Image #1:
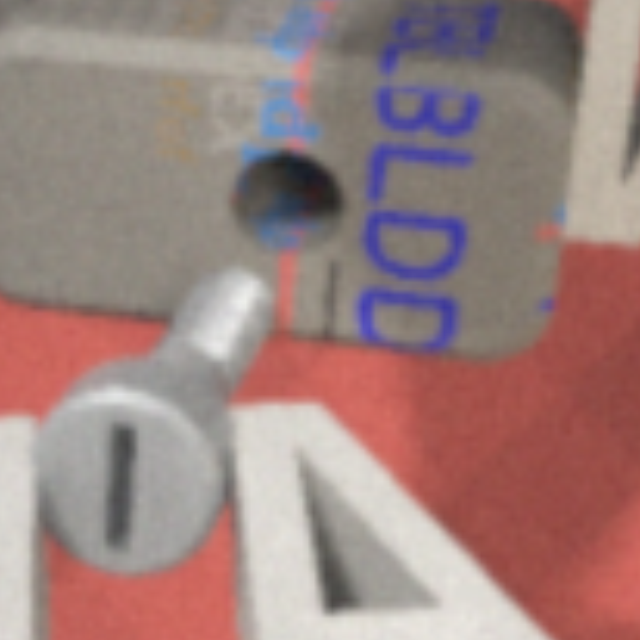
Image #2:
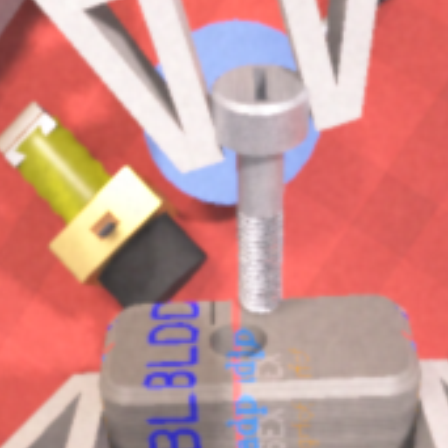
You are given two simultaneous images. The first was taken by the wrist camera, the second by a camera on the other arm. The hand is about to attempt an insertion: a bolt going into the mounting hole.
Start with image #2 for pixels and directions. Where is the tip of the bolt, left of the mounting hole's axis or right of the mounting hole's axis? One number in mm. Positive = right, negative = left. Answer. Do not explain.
2.7
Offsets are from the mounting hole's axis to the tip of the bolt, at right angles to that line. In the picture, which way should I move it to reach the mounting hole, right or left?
left
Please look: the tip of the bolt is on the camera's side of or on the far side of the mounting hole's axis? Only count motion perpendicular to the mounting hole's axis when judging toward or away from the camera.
Far side
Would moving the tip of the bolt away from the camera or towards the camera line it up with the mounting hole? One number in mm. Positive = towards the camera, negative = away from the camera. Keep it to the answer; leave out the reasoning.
6.4
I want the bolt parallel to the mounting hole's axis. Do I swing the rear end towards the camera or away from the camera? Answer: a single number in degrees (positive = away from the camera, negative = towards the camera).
5.4
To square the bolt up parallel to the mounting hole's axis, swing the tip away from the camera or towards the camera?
Towards
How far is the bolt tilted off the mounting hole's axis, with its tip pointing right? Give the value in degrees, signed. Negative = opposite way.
-1.6
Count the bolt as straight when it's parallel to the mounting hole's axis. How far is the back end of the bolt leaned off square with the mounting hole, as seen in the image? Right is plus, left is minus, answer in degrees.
1.6°
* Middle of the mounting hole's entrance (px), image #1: (287, 204)
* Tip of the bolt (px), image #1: (233, 308)
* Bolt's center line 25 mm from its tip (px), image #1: (129, 474)
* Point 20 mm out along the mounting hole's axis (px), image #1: (224, 355)
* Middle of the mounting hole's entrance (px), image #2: (238, 340)
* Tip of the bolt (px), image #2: (260, 299)
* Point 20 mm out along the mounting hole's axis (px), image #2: (228, 175)
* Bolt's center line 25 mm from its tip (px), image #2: (260, 100)
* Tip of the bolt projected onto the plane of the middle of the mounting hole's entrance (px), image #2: (260, 305)
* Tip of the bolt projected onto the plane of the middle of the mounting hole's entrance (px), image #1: (235, 302)
